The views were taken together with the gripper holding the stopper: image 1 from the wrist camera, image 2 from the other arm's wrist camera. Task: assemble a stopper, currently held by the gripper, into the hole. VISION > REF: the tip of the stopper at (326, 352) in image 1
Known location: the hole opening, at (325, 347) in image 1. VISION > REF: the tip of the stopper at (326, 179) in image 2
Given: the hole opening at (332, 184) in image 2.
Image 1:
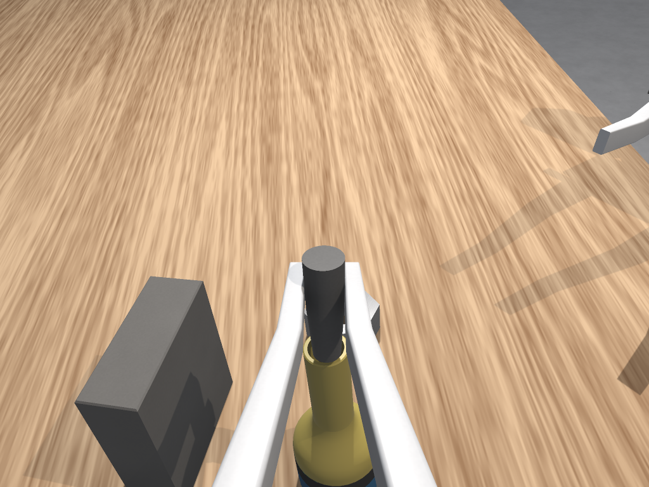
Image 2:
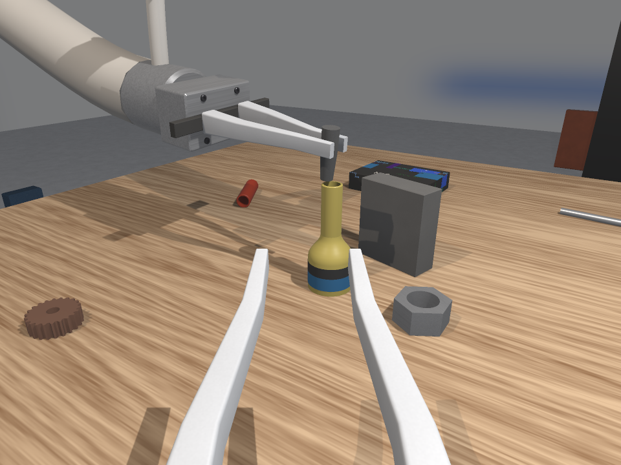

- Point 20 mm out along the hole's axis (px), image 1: (320, 304)
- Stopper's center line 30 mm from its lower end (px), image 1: (324, 274)
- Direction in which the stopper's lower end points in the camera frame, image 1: [0.03, 0.82, 0.57]
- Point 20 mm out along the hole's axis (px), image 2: (332, 155)
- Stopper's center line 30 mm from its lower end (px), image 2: (330, 136)
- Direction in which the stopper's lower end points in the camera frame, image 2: [-0.06, 0.87, 0.49]
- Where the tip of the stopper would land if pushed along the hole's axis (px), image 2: (326, 183)
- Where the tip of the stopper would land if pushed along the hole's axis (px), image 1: (327, 358)
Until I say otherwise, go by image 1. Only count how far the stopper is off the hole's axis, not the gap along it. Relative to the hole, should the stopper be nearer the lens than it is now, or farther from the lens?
Farther
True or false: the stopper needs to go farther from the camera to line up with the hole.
True
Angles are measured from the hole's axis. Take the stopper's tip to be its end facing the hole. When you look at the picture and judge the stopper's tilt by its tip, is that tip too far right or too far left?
The tip is too far left.
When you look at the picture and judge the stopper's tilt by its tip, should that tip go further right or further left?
The tip should go further right.
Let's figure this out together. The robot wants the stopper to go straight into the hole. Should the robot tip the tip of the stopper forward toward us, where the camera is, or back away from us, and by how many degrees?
Back away from us, 6 degrees.
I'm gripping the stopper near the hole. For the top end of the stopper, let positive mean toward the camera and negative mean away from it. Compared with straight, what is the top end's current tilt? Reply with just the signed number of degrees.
-6
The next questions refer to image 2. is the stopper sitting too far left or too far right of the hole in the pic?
too far left
